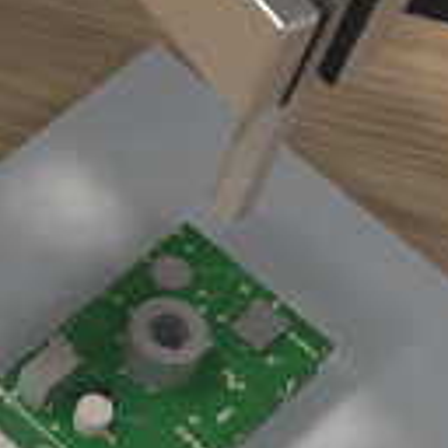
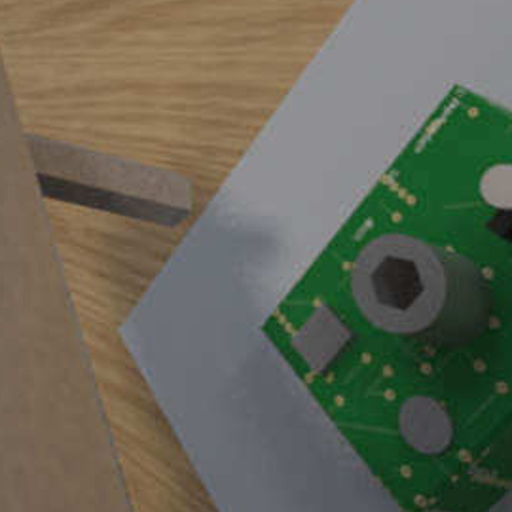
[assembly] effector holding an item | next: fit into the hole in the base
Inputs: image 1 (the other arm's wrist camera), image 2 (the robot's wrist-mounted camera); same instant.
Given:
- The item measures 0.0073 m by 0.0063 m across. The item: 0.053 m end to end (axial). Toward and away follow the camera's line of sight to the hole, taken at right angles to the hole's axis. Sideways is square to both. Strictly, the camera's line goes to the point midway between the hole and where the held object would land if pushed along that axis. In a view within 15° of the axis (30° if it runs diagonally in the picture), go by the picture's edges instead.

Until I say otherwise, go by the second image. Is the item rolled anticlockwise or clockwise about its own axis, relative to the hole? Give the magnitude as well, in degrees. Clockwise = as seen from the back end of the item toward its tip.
Clockwise, 14°
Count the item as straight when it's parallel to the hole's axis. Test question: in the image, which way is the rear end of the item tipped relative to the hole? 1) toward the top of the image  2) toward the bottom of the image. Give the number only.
2
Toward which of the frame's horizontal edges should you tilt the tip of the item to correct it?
Toward the bottom edge
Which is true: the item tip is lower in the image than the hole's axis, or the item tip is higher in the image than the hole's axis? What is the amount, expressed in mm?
Higher, 1 mm
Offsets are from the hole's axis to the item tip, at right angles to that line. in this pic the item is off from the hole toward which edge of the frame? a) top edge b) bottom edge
a
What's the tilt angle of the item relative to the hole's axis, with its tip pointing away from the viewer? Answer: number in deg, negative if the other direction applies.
1
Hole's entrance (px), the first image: [169, 330]
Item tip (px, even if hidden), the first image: [228, 206]
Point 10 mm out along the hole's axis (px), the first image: [183, 301]
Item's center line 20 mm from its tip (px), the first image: [264, 125]
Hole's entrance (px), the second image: [396, 282]
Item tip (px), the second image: [175, 199]
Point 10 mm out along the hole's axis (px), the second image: [346, 266]
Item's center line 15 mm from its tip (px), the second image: [79, 175]
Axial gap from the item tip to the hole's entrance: 42 mm
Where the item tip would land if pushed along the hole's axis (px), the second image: [400, 272]
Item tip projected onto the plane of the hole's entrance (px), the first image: [165, 336]
